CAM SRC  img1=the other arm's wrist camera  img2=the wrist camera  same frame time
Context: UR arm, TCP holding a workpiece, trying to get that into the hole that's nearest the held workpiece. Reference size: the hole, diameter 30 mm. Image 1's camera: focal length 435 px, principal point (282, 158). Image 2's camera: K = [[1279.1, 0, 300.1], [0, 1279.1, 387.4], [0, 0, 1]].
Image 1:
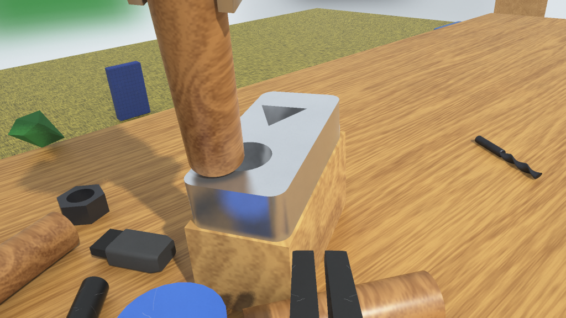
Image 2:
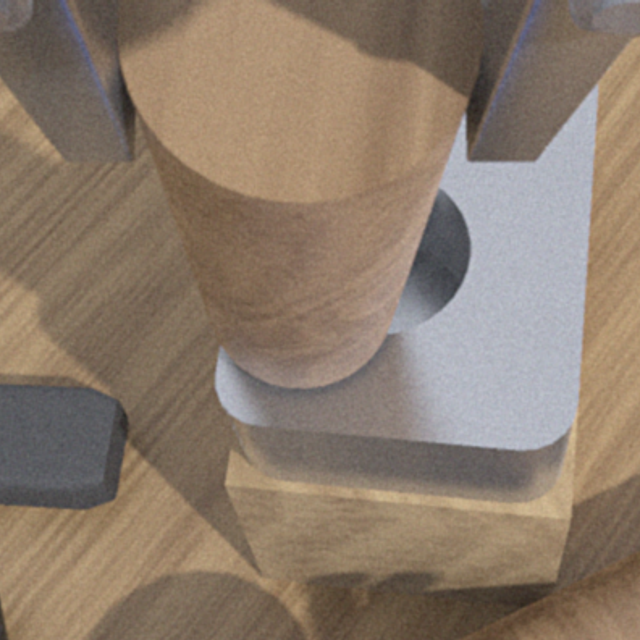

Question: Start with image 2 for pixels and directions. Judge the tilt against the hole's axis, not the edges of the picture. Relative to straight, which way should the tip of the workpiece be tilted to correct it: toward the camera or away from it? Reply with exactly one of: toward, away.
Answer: toward

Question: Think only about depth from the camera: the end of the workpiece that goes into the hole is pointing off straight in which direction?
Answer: Away from the camera

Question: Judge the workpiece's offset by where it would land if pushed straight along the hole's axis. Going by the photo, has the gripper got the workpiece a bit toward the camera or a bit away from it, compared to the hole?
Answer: A bit toward the camera, 8.0 mm.

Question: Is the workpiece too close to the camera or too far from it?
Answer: Too close

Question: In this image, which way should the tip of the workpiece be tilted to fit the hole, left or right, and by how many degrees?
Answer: Right, 4.2 degrees

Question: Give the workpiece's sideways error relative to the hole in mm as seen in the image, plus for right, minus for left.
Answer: -13.1 mm
